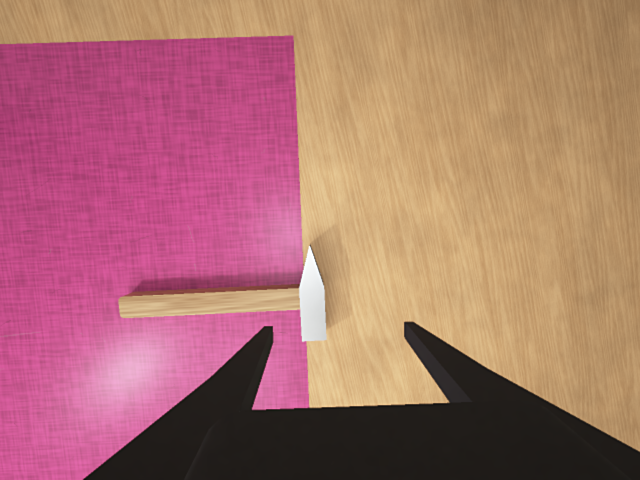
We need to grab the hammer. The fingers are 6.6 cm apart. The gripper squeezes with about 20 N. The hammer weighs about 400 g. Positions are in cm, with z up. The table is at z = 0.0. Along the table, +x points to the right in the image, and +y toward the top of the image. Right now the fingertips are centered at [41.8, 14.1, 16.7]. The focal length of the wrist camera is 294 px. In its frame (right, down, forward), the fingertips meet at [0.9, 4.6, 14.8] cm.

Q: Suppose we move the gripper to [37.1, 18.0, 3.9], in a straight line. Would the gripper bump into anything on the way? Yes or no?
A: No
